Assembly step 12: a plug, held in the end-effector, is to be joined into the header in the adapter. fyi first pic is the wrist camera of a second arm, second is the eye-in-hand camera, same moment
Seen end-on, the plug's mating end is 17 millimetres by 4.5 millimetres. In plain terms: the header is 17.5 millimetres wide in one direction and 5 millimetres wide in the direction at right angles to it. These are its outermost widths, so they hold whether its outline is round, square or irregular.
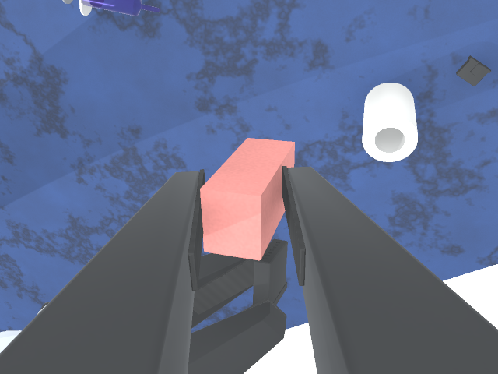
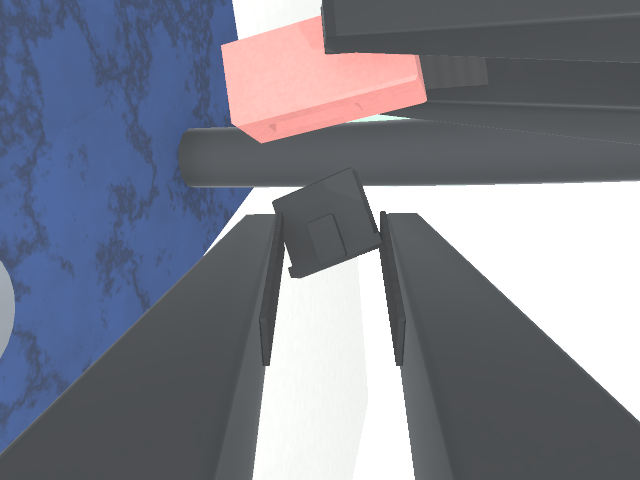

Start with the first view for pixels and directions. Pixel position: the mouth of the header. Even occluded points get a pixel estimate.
(255, 215)

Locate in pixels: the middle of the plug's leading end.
(272, 250)

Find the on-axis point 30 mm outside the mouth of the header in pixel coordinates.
(256, 308)

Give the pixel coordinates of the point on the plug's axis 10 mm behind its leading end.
(270, 283)

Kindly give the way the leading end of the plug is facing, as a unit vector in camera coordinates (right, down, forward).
[0.03, -0.97, -0.26]

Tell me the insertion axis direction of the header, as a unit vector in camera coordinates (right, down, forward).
[-0.01, -0.91, -0.41]

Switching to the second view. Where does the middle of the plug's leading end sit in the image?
(314, 186)

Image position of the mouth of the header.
(315, 118)

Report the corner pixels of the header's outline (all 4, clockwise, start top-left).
(267, 125), (357, 102), (363, 110), (276, 132)

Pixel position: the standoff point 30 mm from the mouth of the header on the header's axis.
(340, 276)

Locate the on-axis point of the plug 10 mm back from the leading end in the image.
(330, 234)

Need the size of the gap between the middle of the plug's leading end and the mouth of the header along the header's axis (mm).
12

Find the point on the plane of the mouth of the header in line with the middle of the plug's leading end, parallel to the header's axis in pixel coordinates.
(305, 127)

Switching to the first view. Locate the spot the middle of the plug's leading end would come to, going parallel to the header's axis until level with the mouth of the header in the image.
(272, 211)

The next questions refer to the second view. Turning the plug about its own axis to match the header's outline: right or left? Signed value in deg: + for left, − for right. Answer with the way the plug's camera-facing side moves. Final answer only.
-3

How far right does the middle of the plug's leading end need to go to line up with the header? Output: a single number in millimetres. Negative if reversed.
2

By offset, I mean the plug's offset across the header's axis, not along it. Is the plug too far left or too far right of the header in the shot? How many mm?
Left, 2 mm

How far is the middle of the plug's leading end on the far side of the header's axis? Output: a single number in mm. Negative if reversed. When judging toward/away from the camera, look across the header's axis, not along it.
4

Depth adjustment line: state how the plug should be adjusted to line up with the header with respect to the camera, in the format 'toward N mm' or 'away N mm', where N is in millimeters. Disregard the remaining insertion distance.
toward 4 mm

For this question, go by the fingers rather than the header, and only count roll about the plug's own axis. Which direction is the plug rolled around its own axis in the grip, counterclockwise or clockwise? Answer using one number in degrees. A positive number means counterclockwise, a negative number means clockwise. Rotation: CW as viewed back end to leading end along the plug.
20

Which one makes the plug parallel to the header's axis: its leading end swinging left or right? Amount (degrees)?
10° right

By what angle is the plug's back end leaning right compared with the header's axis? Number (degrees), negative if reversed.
10

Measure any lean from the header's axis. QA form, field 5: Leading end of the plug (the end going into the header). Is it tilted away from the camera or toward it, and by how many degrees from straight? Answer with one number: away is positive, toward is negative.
2°

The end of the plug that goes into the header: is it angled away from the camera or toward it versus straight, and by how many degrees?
Away from the camera, 2°

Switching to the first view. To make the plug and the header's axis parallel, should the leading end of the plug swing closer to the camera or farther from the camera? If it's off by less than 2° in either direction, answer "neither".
closer

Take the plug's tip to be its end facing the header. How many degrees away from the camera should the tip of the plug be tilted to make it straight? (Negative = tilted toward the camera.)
-10°

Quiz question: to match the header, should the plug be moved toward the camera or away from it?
Toward it

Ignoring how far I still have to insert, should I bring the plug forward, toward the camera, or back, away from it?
I should bring it forward.
